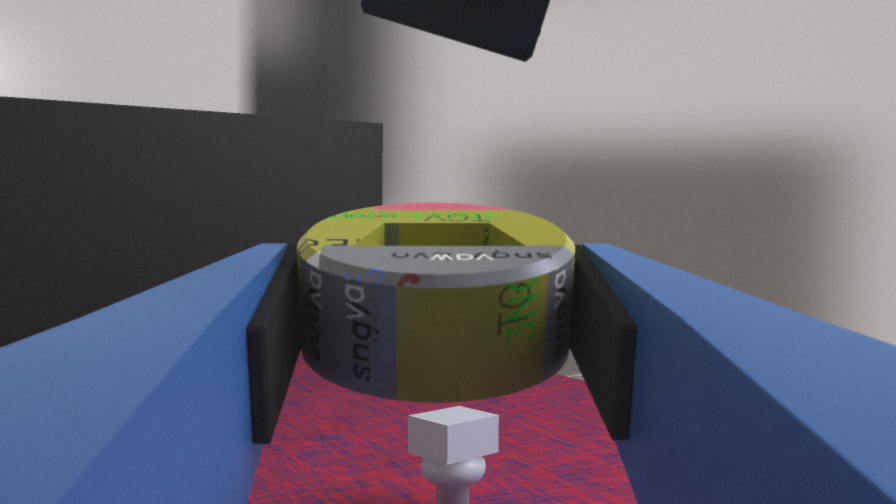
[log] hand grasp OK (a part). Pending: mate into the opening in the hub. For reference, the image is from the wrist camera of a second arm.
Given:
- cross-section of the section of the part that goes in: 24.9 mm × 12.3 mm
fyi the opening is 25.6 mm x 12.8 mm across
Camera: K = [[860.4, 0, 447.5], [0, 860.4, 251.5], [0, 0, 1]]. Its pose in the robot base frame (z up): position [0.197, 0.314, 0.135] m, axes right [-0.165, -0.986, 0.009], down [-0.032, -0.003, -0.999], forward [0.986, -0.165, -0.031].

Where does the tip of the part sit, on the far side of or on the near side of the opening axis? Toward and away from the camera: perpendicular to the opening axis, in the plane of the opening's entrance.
Far side
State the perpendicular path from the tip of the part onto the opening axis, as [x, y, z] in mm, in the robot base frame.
[-2.1, 0.7, -0.6]
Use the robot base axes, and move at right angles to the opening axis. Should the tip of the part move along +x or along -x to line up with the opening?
-x
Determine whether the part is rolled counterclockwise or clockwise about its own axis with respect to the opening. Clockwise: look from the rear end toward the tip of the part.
Counterclockwise
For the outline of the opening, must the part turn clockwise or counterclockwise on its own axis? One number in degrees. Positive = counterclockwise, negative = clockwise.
-2.3
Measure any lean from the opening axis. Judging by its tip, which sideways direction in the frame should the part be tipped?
Right
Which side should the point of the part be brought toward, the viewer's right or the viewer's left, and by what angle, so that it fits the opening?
The viewer's right, 16.0°
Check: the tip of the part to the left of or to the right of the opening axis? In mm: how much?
0 mm
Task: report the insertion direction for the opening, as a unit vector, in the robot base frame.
[0.26, -0.04, -0.96]
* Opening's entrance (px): (438, 234)
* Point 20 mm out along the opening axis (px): (439, 102)
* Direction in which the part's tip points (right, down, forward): [-0.29, 0.92, 0.28]
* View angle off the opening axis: 74.1°
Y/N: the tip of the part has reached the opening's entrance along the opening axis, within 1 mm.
No
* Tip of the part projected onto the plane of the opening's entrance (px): (440, 230)
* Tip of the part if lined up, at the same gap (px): (439, 35)
